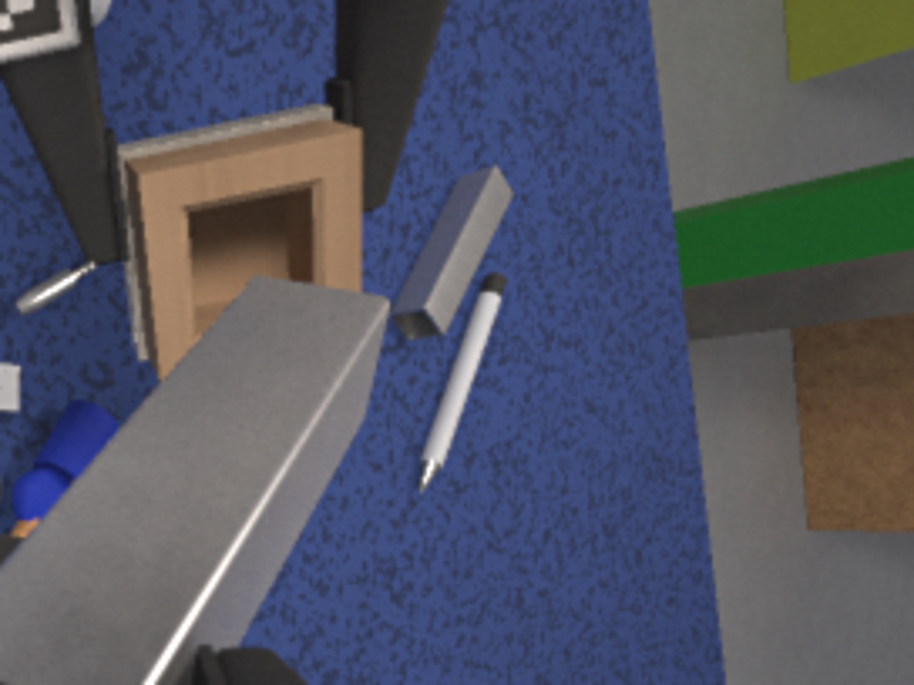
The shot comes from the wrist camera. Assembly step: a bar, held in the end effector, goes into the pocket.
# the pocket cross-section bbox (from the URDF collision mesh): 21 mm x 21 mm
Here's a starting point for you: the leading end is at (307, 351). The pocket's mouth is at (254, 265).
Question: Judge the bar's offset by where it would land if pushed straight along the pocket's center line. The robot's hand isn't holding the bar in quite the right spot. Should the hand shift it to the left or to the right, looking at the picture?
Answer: It should shift it to the left.
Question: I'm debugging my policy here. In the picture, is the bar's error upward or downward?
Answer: Downward
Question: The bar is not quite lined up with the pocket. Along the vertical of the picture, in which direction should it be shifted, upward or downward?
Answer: Upward
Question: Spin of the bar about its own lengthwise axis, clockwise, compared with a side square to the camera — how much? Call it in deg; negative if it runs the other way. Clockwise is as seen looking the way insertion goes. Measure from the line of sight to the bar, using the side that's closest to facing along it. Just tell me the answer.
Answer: -23.2
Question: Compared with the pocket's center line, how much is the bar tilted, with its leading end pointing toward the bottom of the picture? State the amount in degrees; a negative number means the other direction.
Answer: -10.8
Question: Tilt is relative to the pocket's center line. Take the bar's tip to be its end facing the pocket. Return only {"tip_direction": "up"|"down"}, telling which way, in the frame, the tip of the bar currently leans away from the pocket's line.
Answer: {"tip_direction": "up"}
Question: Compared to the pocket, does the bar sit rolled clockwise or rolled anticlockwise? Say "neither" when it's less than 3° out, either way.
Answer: clockwise
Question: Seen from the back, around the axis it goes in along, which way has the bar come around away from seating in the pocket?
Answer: Clockwise
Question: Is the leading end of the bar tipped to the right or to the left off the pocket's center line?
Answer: right
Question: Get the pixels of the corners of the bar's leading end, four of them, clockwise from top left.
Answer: (249, 274), (391, 297), (362, 425), (234, 397)
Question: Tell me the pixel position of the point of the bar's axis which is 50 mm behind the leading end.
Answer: (178, 536)
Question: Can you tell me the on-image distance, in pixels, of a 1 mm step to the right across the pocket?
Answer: 5.8
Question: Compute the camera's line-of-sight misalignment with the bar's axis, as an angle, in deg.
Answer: 28.9°
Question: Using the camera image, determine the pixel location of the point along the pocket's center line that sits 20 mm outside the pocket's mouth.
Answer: (283, 292)
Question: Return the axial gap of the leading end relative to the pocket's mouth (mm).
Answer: 32.4 mm
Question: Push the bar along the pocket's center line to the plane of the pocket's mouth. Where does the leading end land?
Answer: (256, 298)
